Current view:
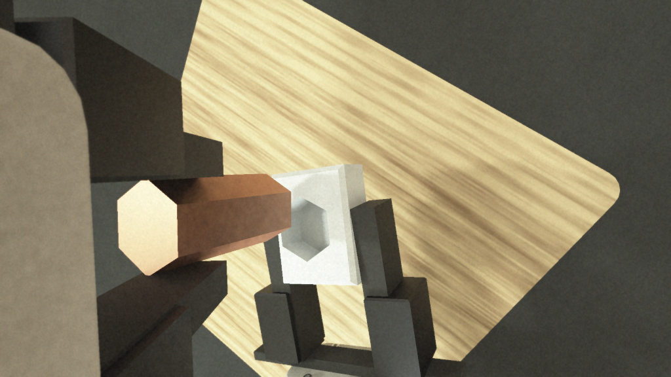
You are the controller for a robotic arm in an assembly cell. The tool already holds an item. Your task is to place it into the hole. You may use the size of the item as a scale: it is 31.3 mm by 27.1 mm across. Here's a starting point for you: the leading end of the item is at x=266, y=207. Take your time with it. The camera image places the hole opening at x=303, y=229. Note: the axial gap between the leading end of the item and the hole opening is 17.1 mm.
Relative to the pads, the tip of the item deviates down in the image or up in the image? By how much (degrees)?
0 degrees
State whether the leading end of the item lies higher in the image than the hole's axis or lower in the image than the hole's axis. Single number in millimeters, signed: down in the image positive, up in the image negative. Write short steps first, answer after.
Tip at x=266, y=207, hole at x=303, y=229
Gap along the axis ≈ 17.1 mm
Pushed straight in, it lands at x=288, y=204
Its miss has a component of 27.0 px up in the image
Scale that way ≈ 2.02 px/mm
Offset = 27.0 / 2.02 = 13.4 mm
=> -13.4
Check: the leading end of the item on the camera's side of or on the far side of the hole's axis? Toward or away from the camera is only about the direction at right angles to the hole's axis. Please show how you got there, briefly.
Tip at x=266, y=207, hole at x=303, y=229
Gap along the axis ≈ 17.1 mm
Pushed straight in, it lands at x=288, y=204
Its miss has a component of 10.2 px away from the camera
Scale that way ≈ 1.66 px/mm
Offset = 10.2 / 1.66 = 6.1 mm
=> Far side
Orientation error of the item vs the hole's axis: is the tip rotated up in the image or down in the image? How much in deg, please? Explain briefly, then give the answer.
Tip at x=266, y=207
50 mm back along its center line: x=176, y=222
If it were straight, that would be at x=172, y=221
The difference has a component of 2.5 px down in the image
At about 2.93 px/mm, that's 2.5 / 2.93 = 0.9 mm
Its rear end leans asin(0.9 / 50) = 1° that way, so its tip points up in the image
=> 1 degree up
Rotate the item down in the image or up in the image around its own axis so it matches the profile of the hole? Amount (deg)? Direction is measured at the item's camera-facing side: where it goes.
8 degrees up
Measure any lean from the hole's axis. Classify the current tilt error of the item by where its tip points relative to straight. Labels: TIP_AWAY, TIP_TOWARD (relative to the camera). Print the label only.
TIP_AWAY
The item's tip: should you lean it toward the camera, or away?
toward
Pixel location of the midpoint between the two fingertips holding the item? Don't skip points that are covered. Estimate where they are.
x=193, y=219
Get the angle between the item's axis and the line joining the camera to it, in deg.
37
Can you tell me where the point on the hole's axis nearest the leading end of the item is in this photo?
x=282, y=234
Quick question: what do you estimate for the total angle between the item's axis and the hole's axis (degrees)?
3
